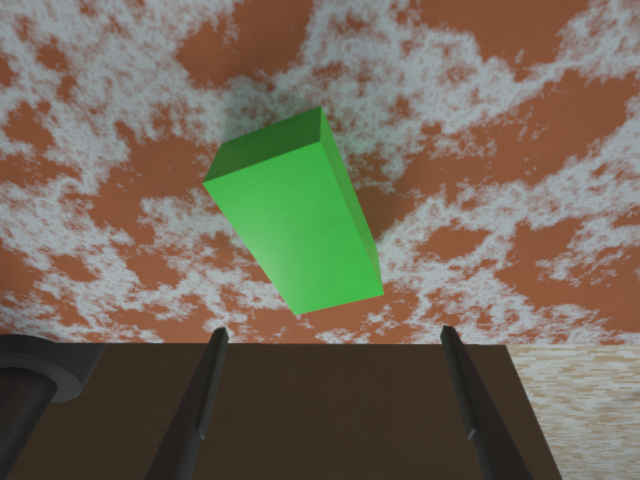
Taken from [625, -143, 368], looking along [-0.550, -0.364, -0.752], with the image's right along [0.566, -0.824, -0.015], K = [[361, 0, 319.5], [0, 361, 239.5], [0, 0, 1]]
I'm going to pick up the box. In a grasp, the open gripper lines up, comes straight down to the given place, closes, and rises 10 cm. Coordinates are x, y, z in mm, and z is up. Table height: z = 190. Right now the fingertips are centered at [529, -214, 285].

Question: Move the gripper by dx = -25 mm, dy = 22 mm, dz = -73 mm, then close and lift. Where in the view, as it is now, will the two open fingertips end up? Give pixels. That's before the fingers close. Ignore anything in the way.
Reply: [199, 228] and [348, 225]

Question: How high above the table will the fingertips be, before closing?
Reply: 22 mm

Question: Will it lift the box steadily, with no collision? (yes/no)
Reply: no

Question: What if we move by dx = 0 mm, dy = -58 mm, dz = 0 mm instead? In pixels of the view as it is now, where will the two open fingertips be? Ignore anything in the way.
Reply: [346, 376] and [533, 375]

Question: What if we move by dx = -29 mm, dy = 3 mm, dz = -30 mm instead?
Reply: [210, 306] and [379, 305]

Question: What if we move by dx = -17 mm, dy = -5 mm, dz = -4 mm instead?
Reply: [222, 347] and [416, 346]

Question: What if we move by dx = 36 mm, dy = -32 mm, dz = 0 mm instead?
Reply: [348, 314] and [579, 312]
